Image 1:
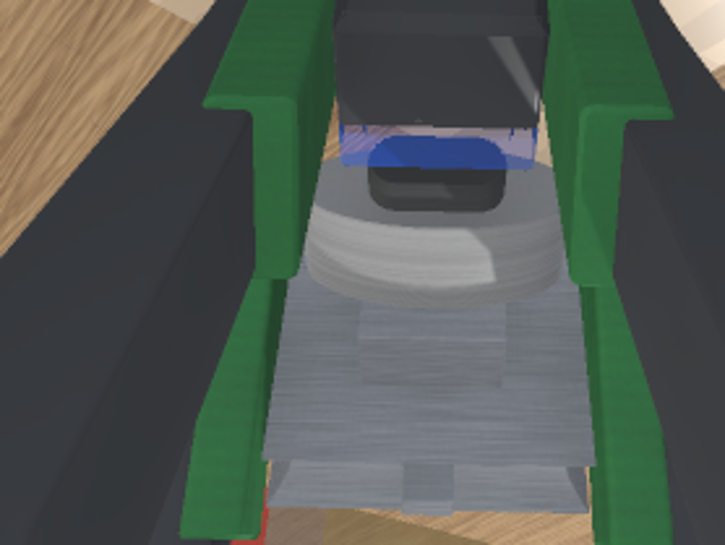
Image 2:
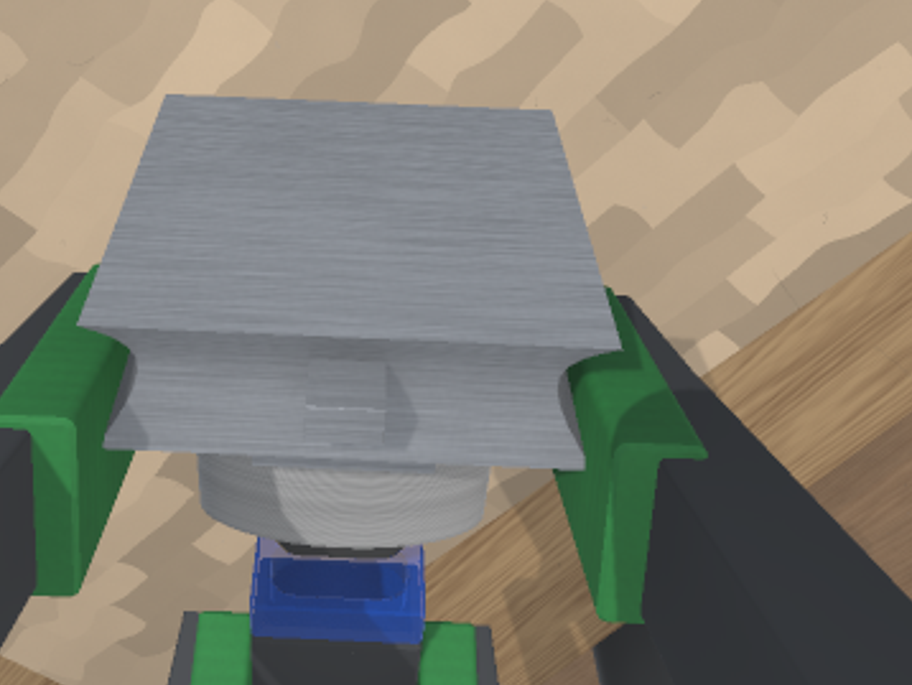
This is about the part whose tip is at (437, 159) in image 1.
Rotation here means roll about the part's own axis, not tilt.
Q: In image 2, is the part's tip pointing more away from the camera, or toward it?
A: away
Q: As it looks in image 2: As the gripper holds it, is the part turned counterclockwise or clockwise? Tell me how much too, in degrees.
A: 0 degrees
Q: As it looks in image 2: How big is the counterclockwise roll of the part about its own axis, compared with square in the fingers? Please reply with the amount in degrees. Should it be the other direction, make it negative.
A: 0
